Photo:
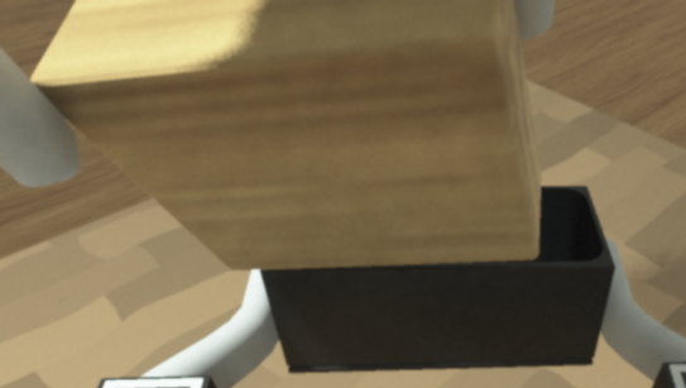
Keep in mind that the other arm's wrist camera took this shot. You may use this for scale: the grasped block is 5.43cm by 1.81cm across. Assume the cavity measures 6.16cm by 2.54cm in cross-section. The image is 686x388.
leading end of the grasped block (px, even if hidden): (384, 222)
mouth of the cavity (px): (441, 222)
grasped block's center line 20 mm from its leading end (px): (338, 141)
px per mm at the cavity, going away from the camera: 2.9
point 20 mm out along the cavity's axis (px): (439, 127)
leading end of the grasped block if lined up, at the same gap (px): (440, 188)
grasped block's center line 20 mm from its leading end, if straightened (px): (373, 112)
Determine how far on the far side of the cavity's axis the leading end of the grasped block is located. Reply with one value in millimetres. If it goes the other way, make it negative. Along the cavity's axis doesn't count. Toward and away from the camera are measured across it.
-10.4
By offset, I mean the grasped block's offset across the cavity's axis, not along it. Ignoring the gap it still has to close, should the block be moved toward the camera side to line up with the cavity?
No
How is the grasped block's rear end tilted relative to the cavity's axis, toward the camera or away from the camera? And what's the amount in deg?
toward, 18 degrees
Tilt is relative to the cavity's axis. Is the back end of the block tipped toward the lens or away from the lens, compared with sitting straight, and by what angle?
Toward the lens, 18°
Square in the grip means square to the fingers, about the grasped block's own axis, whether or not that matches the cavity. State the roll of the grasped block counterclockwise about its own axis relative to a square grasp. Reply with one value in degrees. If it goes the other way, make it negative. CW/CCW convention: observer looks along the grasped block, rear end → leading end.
-27
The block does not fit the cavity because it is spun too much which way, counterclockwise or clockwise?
clockwise
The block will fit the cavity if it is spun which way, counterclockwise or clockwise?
counterclockwise
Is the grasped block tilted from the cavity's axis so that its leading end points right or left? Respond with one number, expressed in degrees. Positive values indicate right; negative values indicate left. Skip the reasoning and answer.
15
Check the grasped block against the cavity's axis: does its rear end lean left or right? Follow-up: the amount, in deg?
left, 15 degrees
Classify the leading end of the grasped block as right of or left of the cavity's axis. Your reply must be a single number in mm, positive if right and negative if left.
-10.5
